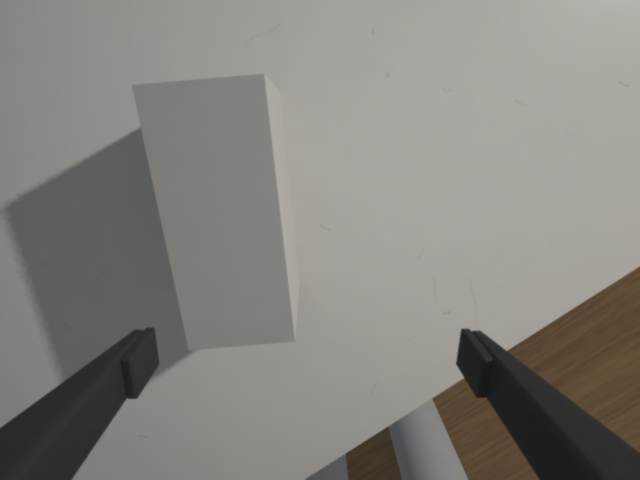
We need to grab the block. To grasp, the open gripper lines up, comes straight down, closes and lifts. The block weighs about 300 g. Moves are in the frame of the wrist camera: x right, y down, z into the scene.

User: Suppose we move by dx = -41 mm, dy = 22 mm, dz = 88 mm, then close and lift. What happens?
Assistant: The fingers miss it, and close on air.

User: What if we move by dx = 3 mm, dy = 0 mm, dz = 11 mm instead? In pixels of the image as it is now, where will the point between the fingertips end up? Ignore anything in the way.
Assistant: (321, 335)

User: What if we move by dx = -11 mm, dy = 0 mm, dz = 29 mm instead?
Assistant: (280, 321)

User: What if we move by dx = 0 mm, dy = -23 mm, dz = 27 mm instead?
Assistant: (311, 258)

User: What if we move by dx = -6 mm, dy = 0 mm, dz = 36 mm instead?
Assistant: (295, 318)
